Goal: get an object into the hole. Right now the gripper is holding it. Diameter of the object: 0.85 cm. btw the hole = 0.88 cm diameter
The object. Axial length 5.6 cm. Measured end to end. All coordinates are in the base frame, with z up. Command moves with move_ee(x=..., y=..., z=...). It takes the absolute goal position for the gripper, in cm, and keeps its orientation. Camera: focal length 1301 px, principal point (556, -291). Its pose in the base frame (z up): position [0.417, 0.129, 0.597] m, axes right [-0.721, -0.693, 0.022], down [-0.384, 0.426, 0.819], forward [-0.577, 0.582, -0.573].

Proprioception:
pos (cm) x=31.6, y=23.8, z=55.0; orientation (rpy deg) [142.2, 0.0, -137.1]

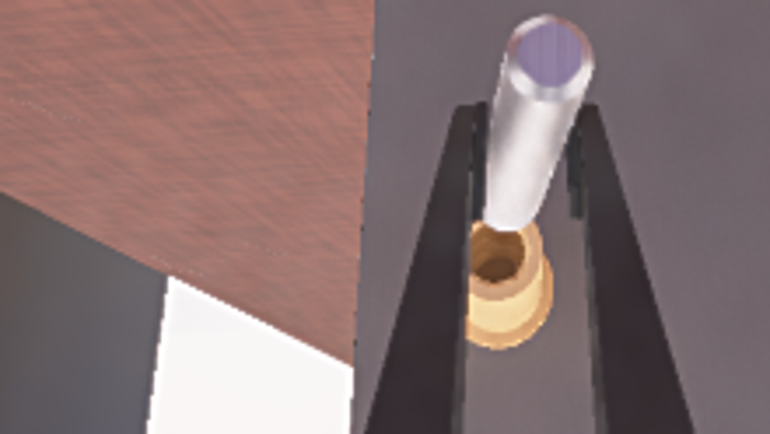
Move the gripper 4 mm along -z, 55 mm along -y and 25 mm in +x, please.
move_ee(x=34.1, y=18.3, z=54.6)

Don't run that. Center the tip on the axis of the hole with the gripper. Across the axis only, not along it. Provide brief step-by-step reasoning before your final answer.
Now at x=31.6, y=23.8, z=55.0
Move by x=0.2, y=0.2, z=-0.1
x: 31.6 + 0.2 = 31.8
y: 23.8 + 0.2 = 24.0
z: 55.0 - 0.1 = 54.9
Answer: move_ee(x=31.8, y=24.0, z=54.9)
